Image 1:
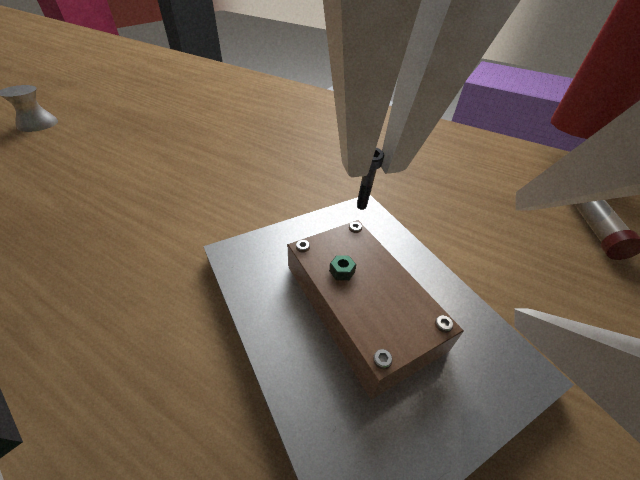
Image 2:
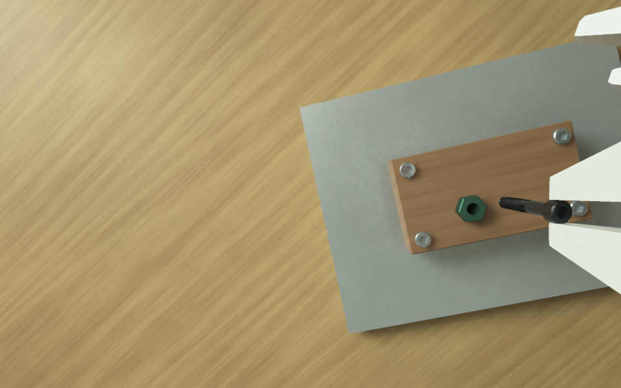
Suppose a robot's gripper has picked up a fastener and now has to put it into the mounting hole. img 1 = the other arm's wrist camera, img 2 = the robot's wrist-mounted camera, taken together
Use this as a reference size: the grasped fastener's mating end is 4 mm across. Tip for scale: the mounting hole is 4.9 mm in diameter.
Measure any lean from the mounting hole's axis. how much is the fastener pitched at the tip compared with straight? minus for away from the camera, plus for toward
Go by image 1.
-13°
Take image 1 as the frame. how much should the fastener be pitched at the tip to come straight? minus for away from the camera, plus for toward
+13°
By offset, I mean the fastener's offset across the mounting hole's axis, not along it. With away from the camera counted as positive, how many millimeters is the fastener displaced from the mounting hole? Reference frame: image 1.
1.6 mm
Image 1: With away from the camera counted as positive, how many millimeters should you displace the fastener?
-1.6 mm
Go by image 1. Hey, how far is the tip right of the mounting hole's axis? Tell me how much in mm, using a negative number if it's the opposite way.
3.7
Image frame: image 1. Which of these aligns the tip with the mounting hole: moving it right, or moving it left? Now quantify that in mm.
left, 3.7 mm
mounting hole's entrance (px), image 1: (343, 263)
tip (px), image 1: (361, 205)
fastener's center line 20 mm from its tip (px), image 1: (371, 164)
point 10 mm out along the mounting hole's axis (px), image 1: (345, 246)
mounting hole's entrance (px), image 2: (473, 209)
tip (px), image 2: (504, 202)
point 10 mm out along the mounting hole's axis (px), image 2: (481, 210)
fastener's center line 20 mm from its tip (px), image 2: (550, 210)
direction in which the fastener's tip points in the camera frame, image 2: [-0.13, -0.08, 0.99]
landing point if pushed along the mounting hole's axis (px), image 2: (473, 198)
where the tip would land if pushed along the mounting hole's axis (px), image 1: (352, 261)
